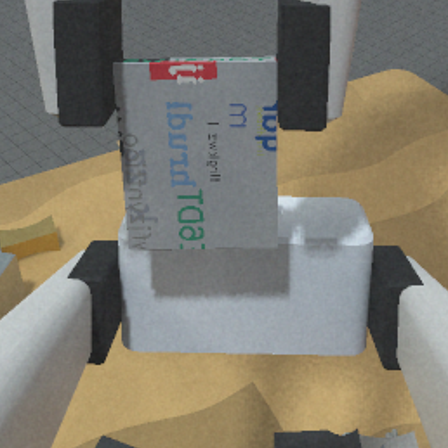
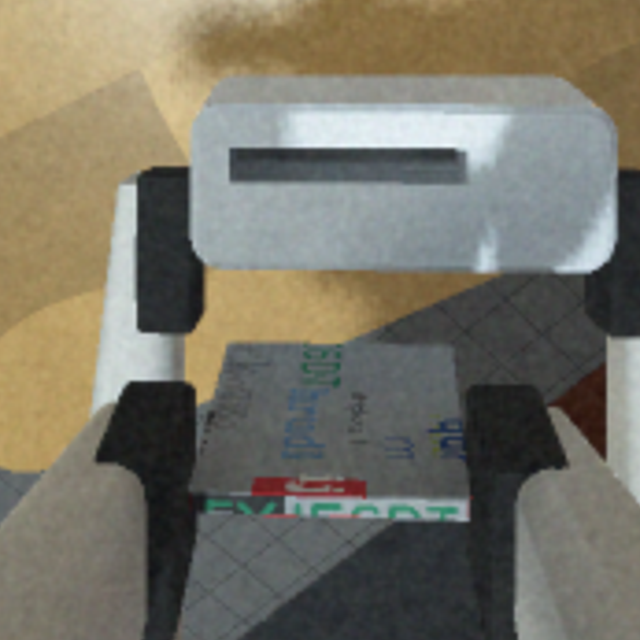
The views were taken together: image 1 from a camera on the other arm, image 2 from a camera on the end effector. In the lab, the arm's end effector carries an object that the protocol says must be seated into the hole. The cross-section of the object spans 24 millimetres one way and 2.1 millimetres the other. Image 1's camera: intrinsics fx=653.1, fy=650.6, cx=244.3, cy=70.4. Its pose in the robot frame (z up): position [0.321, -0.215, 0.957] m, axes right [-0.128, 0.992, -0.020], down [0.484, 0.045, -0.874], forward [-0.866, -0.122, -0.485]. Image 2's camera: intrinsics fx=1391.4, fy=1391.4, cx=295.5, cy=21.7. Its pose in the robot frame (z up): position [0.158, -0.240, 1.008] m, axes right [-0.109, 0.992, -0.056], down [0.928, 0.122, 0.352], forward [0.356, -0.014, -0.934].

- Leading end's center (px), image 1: (203, 246)
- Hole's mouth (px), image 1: (215, 208)
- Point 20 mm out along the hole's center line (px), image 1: (215, 109)
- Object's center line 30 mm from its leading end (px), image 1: (195, 72)
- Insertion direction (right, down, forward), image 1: [-0.01, 0.97, 0.24]
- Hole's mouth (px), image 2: (348, 166)
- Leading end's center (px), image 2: (339, 352)
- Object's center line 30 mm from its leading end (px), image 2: (329, 494)
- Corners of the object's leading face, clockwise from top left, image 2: (228, 340), (451, 345), (451, 363), (228, 358)
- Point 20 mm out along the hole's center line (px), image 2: (350, 209)
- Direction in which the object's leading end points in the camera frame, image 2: [0.06, -0.18, 0.98]
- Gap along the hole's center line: 3 mm
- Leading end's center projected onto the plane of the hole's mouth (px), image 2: (339, 343)
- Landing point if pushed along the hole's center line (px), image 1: (203, 261)
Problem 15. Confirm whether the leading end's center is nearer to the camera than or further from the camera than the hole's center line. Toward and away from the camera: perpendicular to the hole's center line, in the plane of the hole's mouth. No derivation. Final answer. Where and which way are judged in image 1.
Nearer
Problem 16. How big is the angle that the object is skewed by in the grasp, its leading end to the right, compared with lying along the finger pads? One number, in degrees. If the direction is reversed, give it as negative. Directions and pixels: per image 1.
2
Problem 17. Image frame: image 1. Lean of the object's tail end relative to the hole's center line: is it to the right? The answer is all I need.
No
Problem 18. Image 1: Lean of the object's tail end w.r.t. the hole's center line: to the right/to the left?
Left
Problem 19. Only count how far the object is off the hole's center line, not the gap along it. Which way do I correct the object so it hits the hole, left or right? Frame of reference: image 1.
right
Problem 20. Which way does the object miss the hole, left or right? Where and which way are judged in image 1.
left
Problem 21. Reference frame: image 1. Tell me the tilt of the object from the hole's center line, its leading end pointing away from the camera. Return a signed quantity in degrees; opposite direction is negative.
4
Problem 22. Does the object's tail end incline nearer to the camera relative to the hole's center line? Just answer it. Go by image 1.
Yes
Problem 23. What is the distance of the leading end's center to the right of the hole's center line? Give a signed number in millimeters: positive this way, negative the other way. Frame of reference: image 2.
-2
